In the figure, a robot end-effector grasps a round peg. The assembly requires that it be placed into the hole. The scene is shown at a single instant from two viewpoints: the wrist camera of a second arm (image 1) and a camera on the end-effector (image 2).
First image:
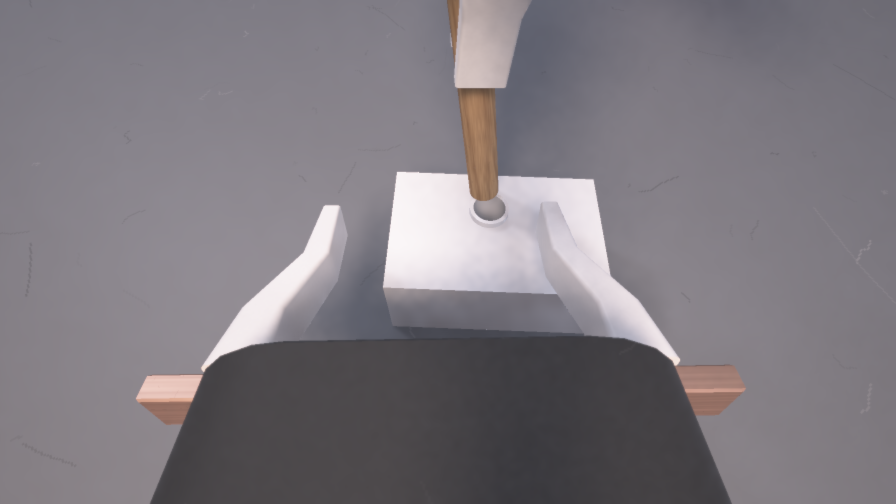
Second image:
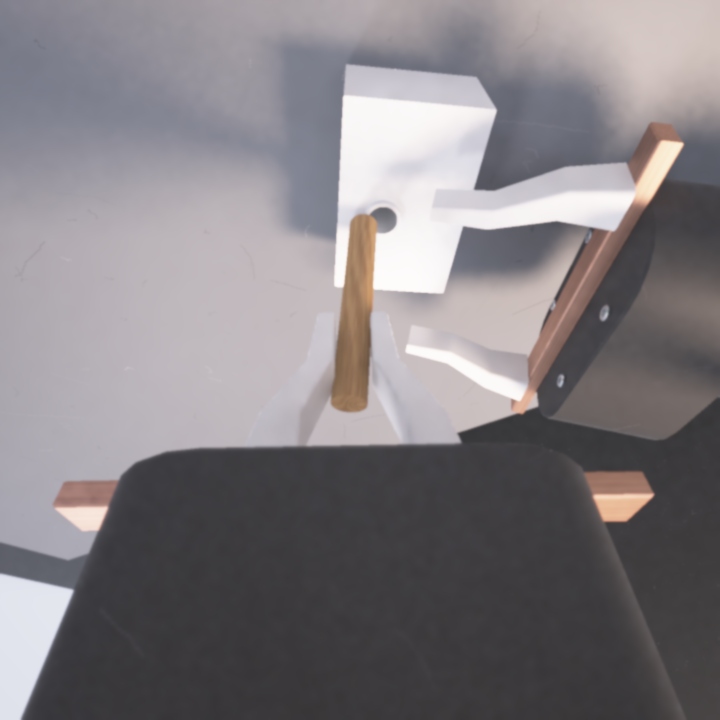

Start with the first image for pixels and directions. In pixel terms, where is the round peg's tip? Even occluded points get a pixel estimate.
(484, 189)
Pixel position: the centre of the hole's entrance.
(489, 207)
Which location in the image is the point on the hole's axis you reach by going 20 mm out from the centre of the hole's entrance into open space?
(496, 169)
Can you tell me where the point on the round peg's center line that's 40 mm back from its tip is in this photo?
(476, 94)
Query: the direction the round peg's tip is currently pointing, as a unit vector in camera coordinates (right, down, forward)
[0.12, 0.55, 0.83]
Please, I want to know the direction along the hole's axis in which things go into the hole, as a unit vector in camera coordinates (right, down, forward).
[-0.02, 0.51, 0.86]
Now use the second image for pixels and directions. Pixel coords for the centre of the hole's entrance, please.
(382, 220)
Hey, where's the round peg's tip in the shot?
(363, 225)
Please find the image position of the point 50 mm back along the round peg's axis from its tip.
(355, 330)
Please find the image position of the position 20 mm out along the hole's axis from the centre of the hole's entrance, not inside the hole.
(384, 251)
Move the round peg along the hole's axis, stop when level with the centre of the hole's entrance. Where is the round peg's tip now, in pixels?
(363, 224)
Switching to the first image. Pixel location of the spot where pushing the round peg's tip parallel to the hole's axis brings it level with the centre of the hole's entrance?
(483, 191)
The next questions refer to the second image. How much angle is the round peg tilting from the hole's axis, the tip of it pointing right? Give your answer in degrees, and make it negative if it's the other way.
4
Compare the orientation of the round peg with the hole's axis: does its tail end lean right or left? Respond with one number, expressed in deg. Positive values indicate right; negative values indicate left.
-4
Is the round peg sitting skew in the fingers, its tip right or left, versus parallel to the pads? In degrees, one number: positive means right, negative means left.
4
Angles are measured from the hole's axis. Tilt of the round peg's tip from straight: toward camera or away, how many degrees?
Toward, 8°
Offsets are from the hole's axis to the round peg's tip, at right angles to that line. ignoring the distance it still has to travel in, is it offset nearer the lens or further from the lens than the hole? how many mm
further from the lens, 0.9 mm
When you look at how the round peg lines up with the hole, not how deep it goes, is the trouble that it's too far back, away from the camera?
Yes
